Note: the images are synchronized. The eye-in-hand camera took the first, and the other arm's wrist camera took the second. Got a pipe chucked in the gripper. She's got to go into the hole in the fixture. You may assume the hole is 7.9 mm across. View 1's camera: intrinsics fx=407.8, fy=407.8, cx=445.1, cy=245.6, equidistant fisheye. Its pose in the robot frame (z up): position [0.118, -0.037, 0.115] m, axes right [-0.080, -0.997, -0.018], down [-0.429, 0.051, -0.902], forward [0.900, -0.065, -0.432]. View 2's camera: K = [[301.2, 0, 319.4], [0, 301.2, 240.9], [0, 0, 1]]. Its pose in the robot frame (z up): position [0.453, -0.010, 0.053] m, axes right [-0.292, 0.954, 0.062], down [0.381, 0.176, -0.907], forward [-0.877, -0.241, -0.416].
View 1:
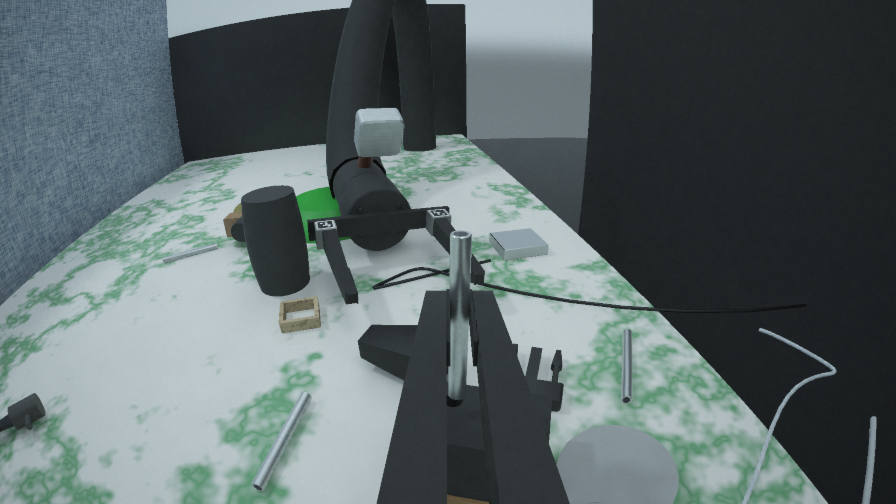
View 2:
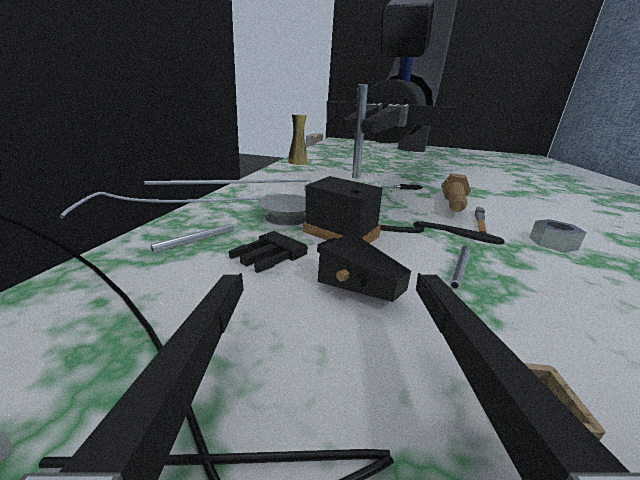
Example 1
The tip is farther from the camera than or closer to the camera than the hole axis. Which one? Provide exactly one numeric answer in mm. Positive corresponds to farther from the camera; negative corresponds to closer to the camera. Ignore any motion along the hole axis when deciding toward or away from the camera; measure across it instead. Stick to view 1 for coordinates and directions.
-6.6
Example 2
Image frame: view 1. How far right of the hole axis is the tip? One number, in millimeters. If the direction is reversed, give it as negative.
+1.5
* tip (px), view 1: [457, 394]
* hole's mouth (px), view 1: [452, 400]
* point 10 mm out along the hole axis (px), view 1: [453, 381]
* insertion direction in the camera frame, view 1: [0.00, 0.93, 0.36]
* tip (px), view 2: [356, 177]
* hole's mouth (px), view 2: [354, 191]
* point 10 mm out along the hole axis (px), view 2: [355, 178]
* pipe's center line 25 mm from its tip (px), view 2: [358, 143]
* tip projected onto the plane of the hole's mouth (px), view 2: [355, 189]
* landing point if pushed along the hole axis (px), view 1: [456, 411]
